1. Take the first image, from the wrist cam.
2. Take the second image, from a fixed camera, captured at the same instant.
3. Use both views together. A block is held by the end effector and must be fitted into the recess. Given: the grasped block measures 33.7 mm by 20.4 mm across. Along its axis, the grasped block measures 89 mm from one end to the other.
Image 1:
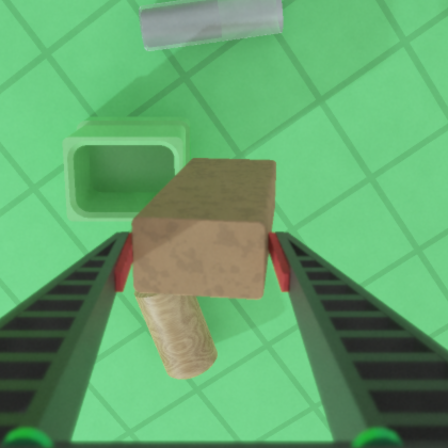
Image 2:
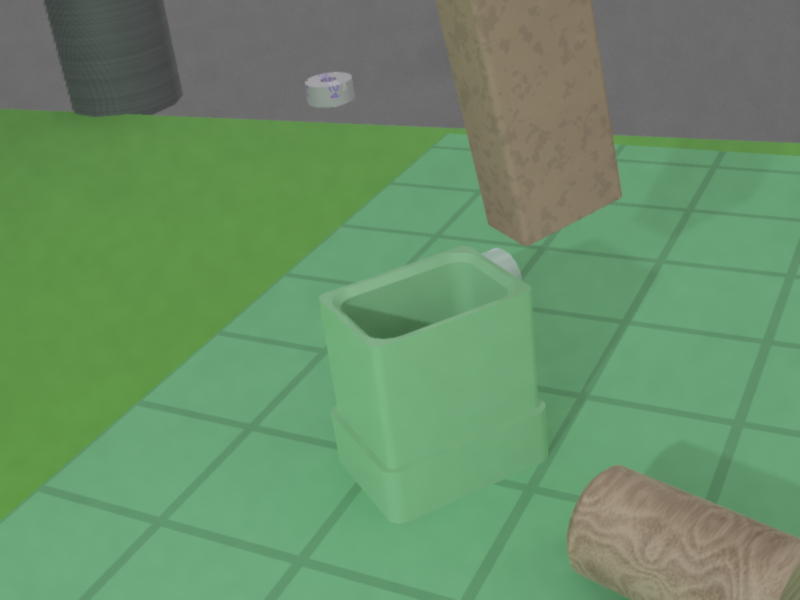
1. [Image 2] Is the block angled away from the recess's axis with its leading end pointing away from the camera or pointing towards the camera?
Away

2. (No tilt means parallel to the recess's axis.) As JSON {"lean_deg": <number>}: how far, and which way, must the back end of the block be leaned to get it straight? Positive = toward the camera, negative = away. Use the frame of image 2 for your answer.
{"lean_deg": -4}

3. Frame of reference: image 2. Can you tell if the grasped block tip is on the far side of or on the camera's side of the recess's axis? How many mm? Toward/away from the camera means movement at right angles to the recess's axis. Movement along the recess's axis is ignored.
Far side, 23 mm

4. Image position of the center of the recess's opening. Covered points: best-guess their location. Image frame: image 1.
(124, 180)

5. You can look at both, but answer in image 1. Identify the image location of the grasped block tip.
(232, 184)

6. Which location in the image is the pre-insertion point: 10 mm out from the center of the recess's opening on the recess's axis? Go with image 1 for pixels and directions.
(120, 185)

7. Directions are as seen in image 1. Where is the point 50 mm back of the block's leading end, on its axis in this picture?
(216, 217)

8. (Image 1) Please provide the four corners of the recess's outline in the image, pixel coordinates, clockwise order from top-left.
(71, 145), (174, 145), (175, 213), (75, 213)

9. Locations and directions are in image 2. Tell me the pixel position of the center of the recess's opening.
(423, 292)

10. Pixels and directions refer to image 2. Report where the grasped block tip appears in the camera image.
(554, 210)

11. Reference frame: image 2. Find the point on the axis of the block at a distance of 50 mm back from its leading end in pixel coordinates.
(521, 42)

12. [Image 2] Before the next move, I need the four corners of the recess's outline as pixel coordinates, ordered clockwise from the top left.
(332, 297), (462, 252), (516, 288), (379, 339)

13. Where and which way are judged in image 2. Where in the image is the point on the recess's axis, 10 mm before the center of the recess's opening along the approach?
(419, 260)

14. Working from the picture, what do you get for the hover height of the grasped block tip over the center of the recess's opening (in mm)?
11 mm

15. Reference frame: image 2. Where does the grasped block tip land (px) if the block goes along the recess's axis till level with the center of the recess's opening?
(556, 244)

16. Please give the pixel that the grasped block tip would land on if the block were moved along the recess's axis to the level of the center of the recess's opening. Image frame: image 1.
(231, 178)
